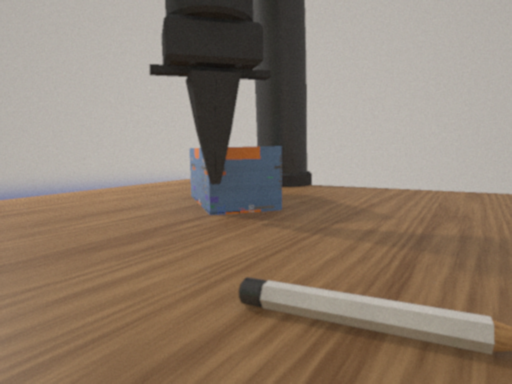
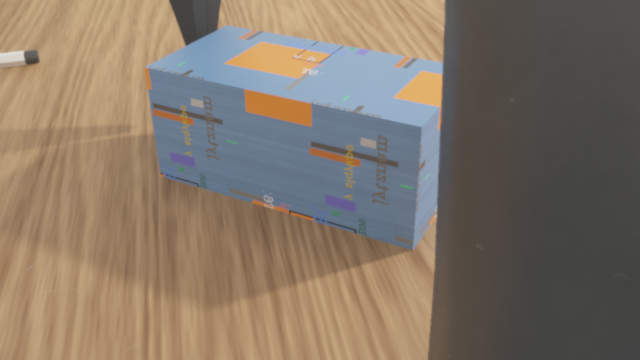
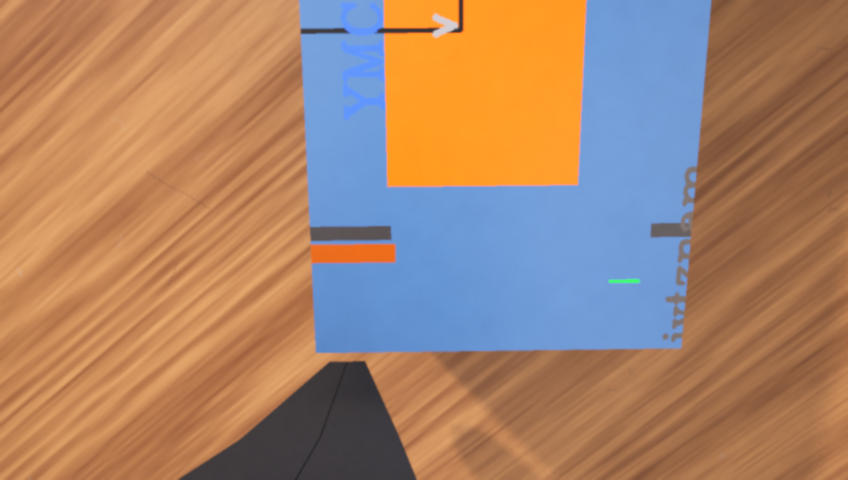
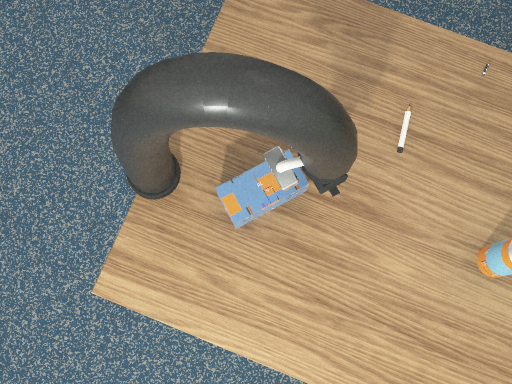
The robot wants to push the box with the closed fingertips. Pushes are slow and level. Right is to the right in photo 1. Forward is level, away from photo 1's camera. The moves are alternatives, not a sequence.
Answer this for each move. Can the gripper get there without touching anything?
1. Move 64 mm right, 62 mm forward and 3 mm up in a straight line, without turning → No.
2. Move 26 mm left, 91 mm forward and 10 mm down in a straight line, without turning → No.
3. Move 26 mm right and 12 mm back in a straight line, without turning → Yes.
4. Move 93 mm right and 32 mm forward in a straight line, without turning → Yes.
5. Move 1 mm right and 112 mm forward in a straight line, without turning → No.
